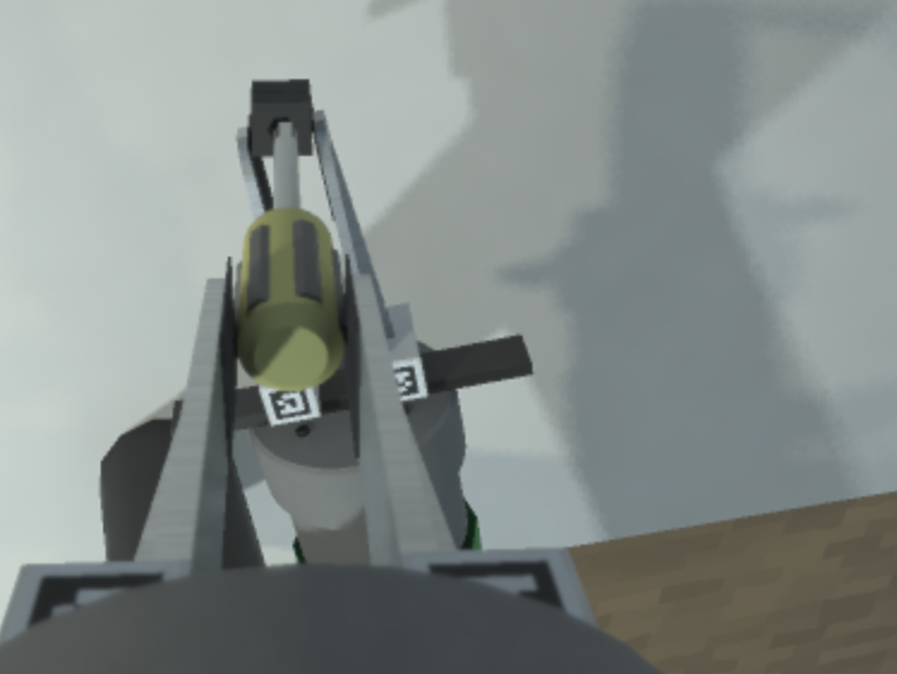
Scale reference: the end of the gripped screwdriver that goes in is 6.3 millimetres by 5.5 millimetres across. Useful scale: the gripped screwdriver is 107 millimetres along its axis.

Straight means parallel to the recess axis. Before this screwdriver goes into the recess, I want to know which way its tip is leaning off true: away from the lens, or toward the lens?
Toward the lens
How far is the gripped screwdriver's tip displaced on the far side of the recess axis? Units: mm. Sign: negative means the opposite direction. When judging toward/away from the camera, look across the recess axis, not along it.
-2.9
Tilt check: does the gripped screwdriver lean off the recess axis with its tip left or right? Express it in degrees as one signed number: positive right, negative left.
0
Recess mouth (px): (281, 129)
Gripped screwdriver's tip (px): (285, 132)
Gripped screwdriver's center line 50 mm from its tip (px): (287, 213)
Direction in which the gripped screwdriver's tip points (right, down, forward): [-0.03, -0.52, 0.85]
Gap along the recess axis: 11.4 mm
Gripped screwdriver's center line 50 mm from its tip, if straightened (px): (287, 201)
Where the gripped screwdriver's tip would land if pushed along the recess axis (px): (284, 119)
